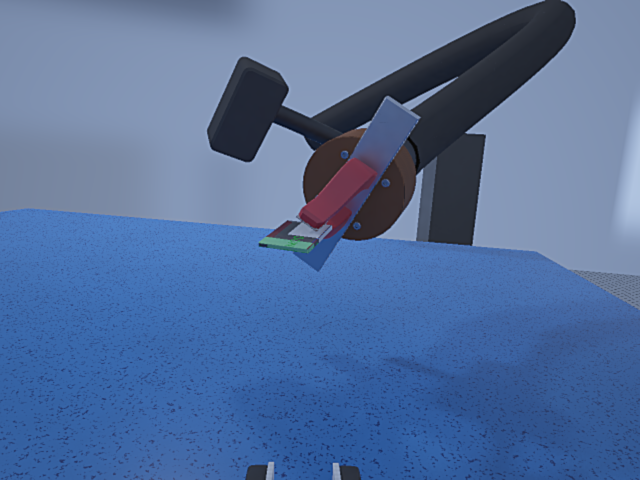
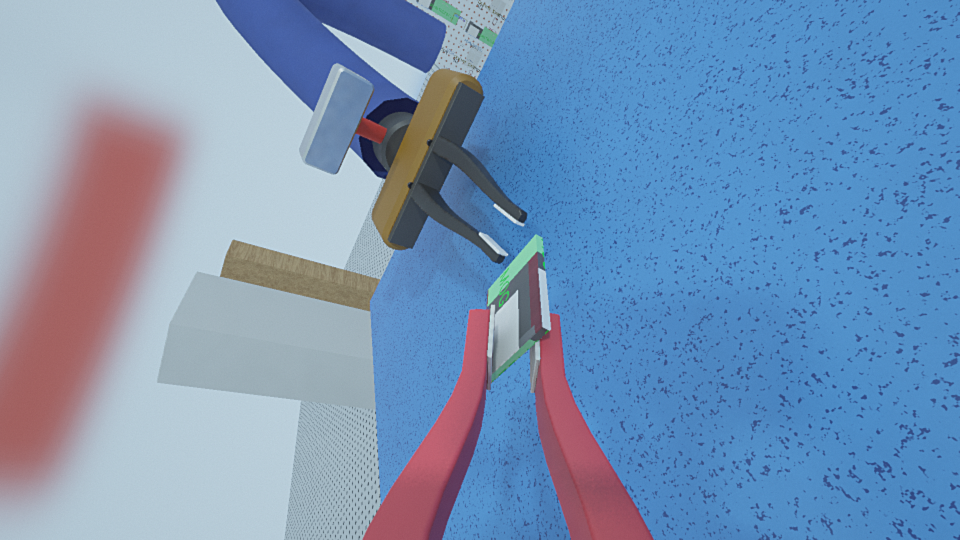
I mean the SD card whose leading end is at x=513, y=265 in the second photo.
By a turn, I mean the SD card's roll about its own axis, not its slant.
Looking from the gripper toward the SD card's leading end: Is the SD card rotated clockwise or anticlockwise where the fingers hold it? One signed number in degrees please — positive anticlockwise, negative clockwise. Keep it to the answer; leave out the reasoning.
-30.6

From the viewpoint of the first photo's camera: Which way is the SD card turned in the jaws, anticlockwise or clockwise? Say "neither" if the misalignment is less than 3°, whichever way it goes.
Anticlockwise

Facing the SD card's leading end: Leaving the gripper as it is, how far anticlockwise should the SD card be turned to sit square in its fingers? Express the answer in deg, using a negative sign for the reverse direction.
-30.6

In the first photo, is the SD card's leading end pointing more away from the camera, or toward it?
Toward
